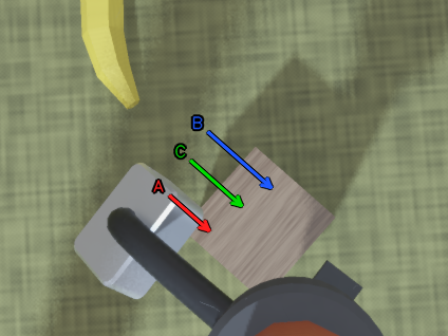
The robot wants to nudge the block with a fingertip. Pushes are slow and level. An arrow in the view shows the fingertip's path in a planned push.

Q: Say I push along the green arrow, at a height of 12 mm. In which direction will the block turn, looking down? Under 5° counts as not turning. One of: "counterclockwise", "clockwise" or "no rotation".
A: no rotation
